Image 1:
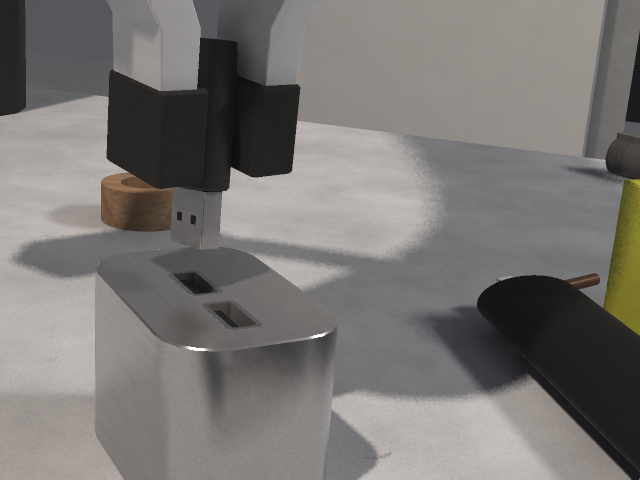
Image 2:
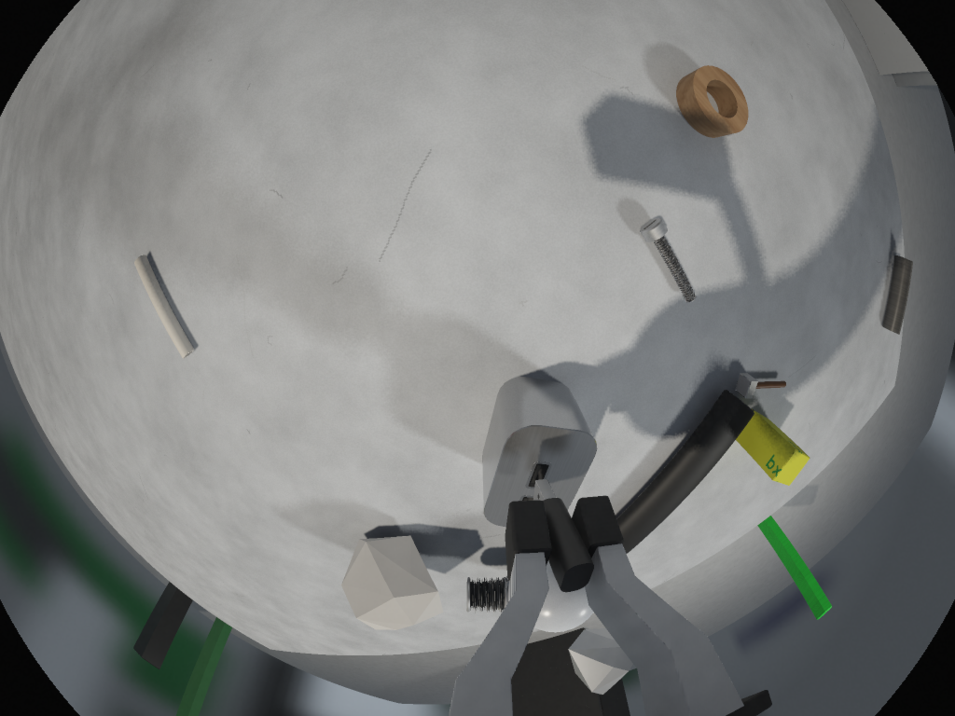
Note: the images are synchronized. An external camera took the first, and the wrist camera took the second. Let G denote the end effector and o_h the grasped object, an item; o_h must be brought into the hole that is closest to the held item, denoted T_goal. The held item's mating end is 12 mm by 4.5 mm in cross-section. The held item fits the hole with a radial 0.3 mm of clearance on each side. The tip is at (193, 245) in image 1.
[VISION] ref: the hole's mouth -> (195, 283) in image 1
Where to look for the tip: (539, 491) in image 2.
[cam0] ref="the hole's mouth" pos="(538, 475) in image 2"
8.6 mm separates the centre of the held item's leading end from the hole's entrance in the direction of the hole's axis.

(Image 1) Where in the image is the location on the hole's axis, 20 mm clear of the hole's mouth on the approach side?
(198, 190)
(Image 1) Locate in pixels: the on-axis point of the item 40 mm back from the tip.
(206, 48)
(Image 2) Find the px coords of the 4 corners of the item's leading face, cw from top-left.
(535, 479), (547, 478), (543, 502), (532, 504)
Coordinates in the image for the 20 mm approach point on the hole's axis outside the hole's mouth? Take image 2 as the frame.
(546, 513)
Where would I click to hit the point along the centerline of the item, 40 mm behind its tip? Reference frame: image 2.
(575, 573)
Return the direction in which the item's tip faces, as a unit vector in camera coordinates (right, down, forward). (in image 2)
[-0.11, -0.28, 0.95]
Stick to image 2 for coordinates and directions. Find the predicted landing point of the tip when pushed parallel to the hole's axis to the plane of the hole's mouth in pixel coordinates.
(536, 476)
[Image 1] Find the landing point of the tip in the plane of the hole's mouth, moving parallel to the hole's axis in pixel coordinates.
(192, 284)
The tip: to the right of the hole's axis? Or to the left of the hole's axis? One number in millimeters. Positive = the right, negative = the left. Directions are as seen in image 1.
-0.5
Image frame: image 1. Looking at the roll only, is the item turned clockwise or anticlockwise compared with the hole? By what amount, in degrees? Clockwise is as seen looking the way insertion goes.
Anticlockwise, 10°
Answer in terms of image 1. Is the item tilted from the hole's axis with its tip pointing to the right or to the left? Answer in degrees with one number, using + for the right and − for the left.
-1
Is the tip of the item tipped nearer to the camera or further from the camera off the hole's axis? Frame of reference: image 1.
Nearer
